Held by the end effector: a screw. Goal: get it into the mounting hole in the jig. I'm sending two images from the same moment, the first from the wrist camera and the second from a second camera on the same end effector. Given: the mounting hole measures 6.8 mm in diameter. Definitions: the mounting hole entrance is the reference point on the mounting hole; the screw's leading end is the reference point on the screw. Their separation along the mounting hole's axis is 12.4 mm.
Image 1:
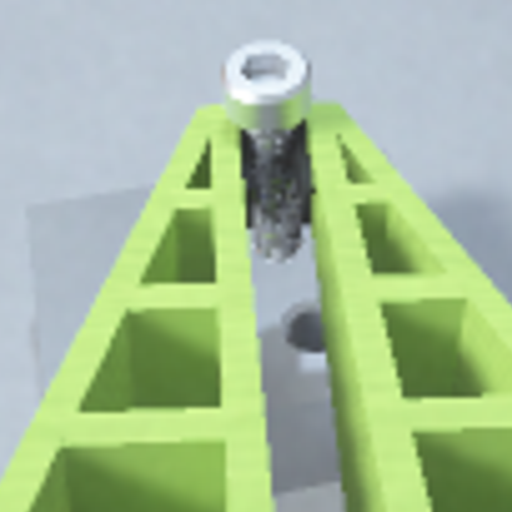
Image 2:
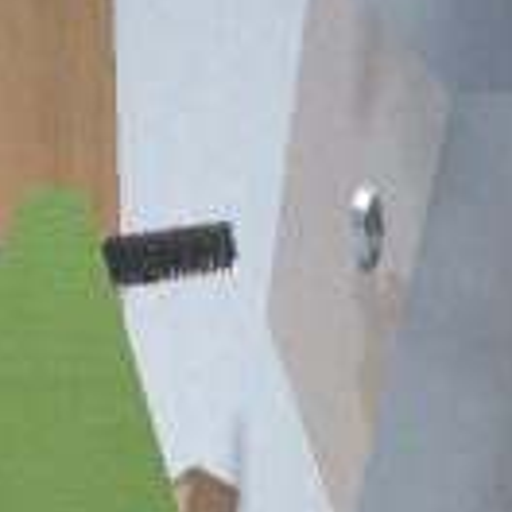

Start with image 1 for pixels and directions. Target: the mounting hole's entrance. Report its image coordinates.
x=315, y=325
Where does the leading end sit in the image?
x=278, y=243
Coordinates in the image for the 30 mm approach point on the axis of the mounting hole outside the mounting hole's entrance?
x=318, y=144
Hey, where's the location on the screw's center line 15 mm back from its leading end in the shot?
x=272, y=158
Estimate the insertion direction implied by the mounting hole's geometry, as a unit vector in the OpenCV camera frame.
[0.01, 0.76, 0.64]
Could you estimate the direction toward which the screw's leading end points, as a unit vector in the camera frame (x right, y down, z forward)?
[0.05, 0.70, 0.71]
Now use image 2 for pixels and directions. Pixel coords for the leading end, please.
x=231, y=247
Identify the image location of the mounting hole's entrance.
x=367, y=228
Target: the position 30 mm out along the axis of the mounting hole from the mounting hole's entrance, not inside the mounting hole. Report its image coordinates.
x=57, y=236
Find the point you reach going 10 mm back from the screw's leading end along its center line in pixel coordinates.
x=134, y=259
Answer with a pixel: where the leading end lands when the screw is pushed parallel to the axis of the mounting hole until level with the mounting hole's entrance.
x=351, y=244
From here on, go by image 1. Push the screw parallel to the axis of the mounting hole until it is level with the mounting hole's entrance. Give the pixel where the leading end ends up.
x=279, y=312
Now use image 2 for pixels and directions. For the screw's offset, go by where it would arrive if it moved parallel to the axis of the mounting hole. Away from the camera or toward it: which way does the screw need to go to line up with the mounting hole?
toward
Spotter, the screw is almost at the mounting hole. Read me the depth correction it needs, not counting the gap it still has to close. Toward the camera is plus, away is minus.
+4.8 mm
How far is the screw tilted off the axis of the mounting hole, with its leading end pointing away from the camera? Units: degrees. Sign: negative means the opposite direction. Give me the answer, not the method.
2
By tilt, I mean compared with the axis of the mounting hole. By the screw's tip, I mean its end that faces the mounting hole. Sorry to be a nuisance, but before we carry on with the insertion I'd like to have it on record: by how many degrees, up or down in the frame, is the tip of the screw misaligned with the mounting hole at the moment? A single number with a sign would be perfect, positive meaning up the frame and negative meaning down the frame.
+5°
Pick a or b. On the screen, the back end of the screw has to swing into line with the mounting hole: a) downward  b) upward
b
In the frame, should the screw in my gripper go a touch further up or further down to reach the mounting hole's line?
up
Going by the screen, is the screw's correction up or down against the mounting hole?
The correction is up on the screen.
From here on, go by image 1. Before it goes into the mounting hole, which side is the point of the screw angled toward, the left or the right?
It's angled toward the right.
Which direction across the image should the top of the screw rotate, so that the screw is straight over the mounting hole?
Right
